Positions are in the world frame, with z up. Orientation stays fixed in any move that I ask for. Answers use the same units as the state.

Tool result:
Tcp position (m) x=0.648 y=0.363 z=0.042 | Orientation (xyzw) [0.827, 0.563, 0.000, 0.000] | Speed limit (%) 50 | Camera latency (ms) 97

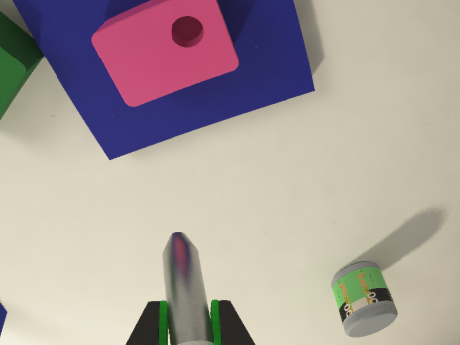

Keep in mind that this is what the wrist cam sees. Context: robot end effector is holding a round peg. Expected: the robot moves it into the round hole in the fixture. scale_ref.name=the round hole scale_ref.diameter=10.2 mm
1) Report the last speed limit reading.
50%
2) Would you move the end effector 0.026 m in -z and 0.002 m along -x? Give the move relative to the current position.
x=-0.002 y=0.000 z=-0.026
